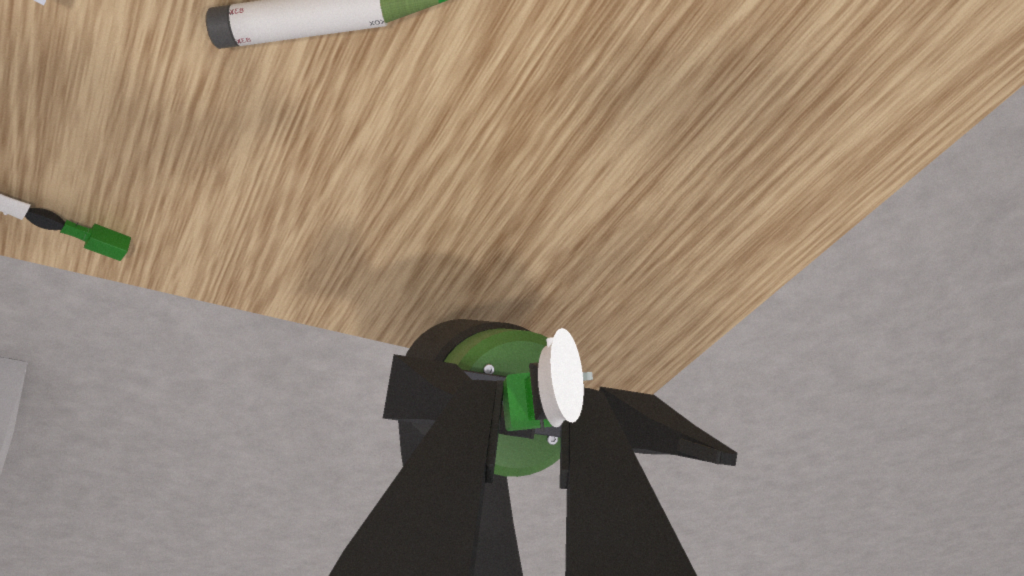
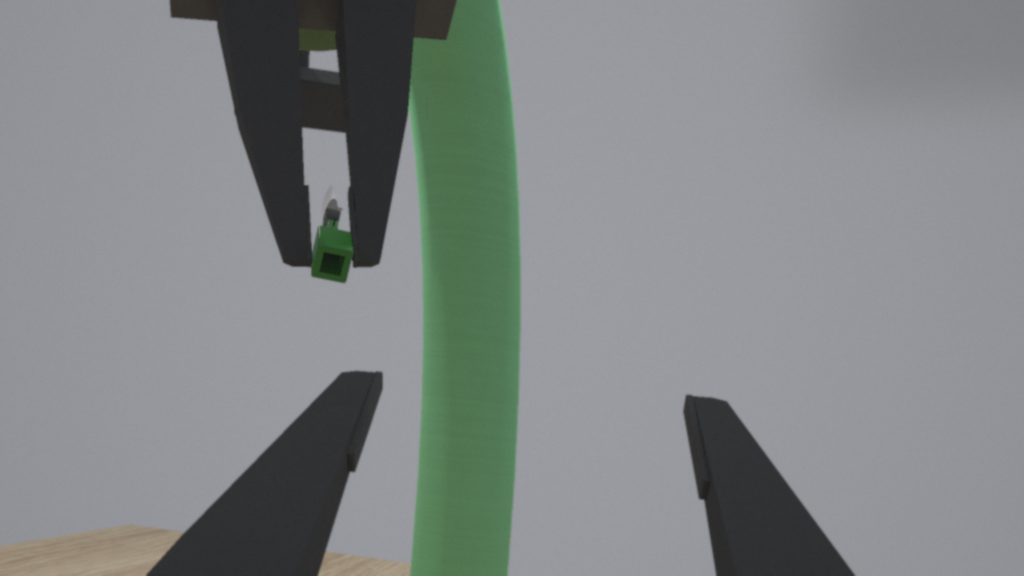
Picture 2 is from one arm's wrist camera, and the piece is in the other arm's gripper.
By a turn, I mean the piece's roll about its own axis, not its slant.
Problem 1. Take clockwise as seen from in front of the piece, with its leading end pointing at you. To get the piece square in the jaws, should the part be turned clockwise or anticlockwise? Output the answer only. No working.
Anticlockwise
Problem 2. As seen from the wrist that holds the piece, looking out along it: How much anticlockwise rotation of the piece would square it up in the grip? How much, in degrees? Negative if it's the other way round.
-10
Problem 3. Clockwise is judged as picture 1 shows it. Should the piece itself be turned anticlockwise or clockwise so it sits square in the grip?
Clockwise
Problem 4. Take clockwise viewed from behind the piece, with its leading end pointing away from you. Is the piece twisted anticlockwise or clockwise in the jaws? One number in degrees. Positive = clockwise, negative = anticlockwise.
-10
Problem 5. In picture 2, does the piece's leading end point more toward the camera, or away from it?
Toward
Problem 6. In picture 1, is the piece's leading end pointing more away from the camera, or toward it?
Away
